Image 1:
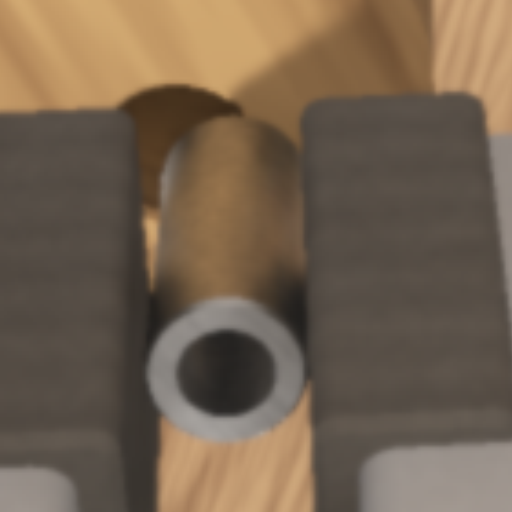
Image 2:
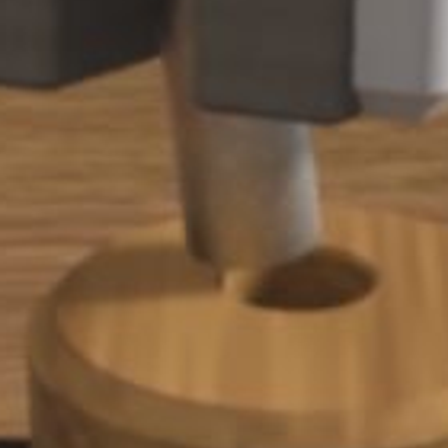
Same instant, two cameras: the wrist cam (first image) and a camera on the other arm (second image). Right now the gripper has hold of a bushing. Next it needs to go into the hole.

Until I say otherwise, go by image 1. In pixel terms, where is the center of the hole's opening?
(178, 154)
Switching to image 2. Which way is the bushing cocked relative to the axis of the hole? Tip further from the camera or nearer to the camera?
further
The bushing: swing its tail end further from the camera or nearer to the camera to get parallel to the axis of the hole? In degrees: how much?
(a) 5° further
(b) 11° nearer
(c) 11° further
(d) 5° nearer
a
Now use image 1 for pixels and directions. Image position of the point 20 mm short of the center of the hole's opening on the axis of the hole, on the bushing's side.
(142, 408)
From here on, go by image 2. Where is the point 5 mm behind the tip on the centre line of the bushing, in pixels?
(243, 157)
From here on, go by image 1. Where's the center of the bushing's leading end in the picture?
(235, 180)
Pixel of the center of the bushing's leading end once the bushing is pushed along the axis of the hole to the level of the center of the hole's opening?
(237, 161)
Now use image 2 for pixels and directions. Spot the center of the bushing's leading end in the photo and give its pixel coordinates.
(253, 236)
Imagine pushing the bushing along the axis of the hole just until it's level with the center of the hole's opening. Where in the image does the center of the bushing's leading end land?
(253, 263)
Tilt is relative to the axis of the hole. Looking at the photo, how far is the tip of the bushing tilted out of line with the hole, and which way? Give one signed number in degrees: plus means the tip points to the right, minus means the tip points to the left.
6°
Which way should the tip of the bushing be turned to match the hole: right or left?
Left
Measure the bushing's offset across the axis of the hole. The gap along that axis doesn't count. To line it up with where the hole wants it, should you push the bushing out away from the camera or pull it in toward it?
Pull in
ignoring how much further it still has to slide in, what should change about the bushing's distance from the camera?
make it closer
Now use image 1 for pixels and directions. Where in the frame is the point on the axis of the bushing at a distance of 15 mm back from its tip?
(228, 335)
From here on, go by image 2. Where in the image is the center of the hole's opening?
(298, 277)
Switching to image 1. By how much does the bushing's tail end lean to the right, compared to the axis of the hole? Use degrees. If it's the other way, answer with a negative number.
2
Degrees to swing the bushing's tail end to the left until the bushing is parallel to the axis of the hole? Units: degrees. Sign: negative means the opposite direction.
2
